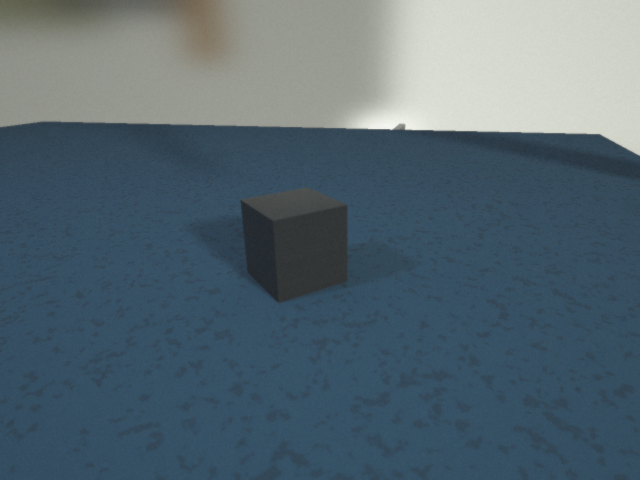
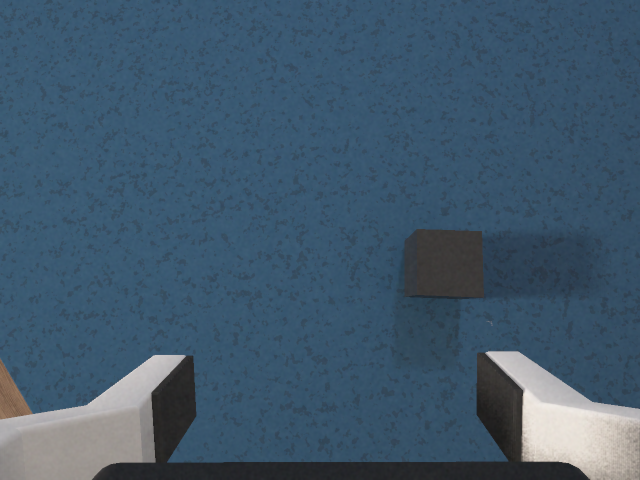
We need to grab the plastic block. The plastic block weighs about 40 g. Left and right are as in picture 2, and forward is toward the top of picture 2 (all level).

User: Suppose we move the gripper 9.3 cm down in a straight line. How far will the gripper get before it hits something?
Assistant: All the way
